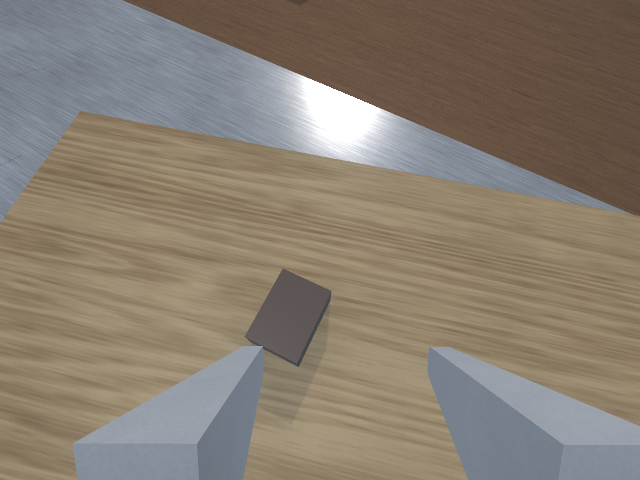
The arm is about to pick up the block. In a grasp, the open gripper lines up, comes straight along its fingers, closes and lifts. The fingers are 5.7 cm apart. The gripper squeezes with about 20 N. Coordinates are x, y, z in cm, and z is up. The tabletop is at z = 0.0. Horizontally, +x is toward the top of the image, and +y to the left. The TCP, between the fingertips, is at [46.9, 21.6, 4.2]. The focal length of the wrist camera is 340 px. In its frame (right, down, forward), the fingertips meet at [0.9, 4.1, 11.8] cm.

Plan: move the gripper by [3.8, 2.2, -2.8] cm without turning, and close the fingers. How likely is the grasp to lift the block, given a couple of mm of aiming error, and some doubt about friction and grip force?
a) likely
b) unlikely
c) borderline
c
